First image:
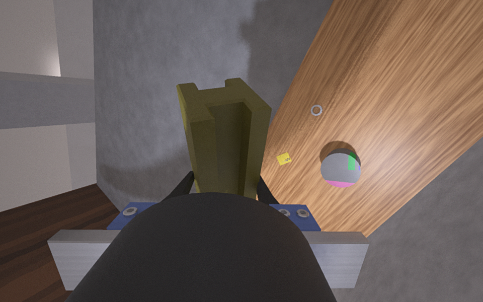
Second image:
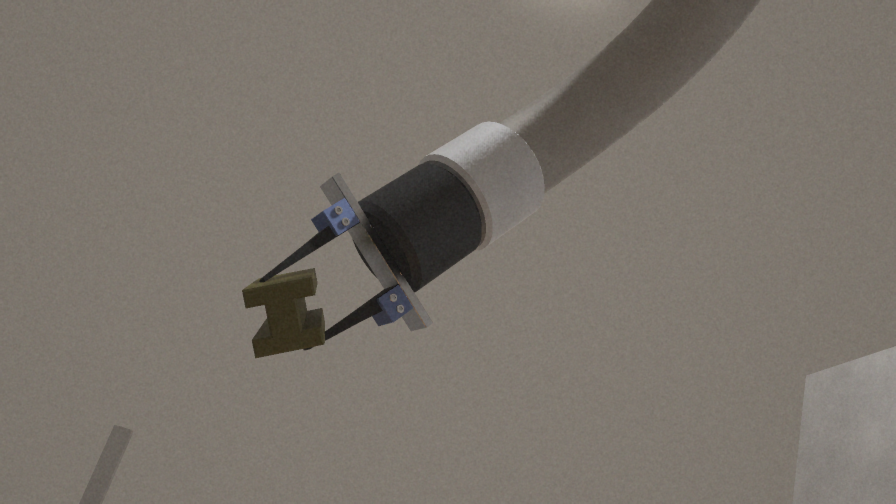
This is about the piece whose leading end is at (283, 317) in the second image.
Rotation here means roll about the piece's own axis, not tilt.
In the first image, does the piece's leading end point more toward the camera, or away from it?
away
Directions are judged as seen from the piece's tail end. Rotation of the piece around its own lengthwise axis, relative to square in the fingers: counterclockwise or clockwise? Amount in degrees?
21° counterclockwise
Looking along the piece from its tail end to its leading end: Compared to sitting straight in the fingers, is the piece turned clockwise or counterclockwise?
counterclockwise
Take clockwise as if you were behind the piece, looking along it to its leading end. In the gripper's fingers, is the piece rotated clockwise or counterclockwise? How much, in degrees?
21° counterclockwise
